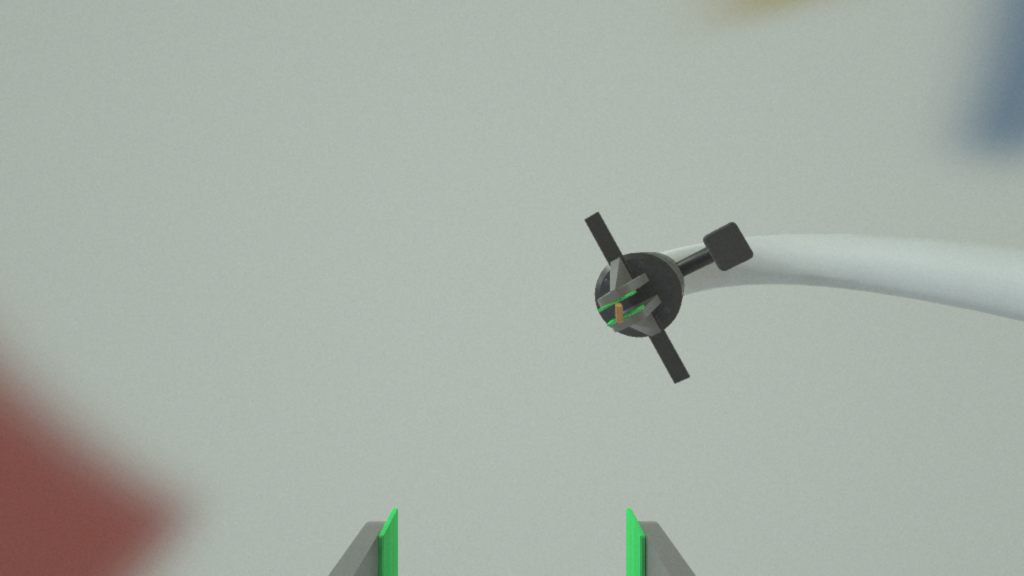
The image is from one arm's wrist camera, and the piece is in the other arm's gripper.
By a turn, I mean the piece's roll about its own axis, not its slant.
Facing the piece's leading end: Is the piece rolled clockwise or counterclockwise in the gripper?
clockwise

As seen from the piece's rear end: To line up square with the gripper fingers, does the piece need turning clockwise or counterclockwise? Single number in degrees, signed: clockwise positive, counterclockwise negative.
+26

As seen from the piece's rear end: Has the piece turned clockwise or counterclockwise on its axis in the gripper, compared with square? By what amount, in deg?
26 degrees counterclockwise
